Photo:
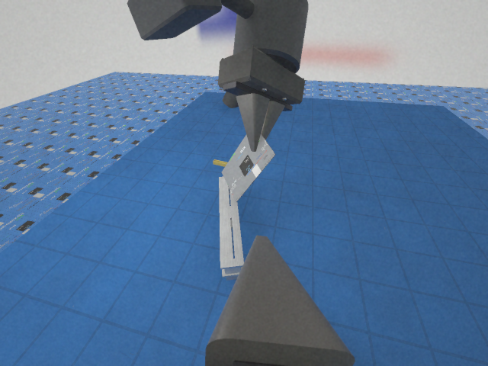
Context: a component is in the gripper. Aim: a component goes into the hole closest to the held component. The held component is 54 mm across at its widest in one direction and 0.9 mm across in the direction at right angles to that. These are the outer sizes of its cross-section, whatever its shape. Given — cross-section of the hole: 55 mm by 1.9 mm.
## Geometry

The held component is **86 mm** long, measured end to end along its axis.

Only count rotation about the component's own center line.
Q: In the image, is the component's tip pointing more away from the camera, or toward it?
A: away
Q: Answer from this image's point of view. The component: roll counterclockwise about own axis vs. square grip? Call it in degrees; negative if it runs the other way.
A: -4
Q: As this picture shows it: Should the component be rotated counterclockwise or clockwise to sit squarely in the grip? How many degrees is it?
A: 4° counterclockwise
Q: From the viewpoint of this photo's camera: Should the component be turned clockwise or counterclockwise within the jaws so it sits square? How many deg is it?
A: 4° counterclockwise
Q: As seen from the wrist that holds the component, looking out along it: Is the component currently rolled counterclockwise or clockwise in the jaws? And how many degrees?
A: 4° clockwise
